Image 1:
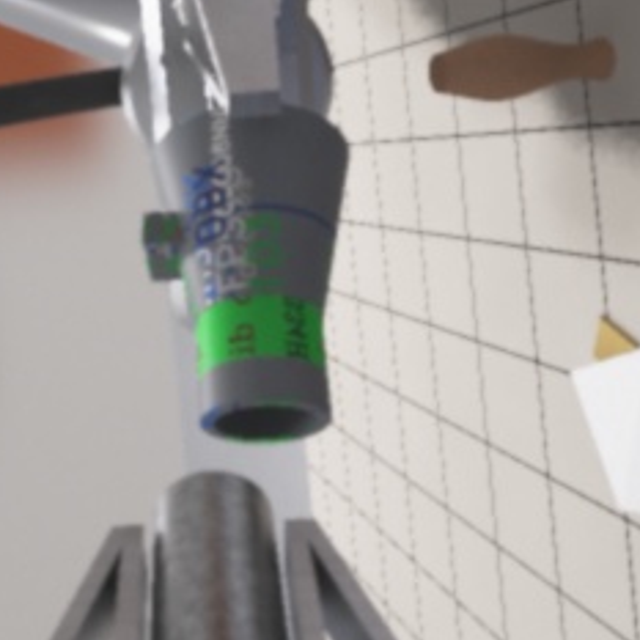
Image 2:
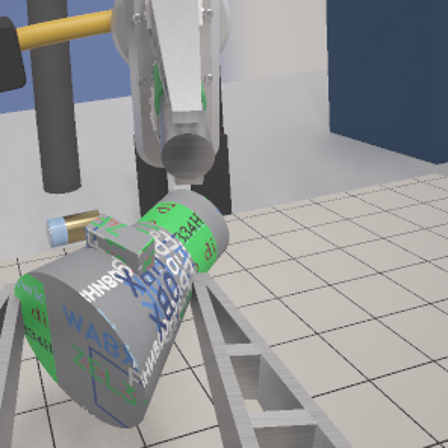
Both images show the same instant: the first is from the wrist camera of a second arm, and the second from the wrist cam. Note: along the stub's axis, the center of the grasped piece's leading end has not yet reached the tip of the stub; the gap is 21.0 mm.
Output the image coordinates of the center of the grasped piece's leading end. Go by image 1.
(265, 423)

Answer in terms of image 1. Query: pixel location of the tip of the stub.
(213, 519)

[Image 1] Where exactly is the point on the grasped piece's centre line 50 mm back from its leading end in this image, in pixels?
(250, 164)

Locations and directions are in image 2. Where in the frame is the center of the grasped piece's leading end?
(194, 222)

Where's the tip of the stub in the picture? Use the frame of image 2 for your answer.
(187, 156)

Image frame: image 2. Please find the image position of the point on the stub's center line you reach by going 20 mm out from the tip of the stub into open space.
(192, 193)

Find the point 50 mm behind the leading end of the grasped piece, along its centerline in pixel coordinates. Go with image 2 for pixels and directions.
(74, 348)

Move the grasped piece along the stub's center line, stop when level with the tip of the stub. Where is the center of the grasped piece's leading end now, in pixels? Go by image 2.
(189, 181)

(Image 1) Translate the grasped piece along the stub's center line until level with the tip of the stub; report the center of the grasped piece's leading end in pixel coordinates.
(278, 517)

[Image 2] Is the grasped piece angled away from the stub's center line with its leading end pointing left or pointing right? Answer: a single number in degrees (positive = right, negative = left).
35

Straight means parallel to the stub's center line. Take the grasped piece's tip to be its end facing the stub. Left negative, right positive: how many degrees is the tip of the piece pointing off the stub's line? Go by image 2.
35°

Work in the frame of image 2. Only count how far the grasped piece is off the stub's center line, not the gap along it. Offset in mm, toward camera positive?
-9.0 mm

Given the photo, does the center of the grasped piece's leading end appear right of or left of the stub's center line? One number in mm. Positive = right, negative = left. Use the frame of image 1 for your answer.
9.0

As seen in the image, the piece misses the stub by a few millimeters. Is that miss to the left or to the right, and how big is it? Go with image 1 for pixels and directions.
To the right, 9.0 mm
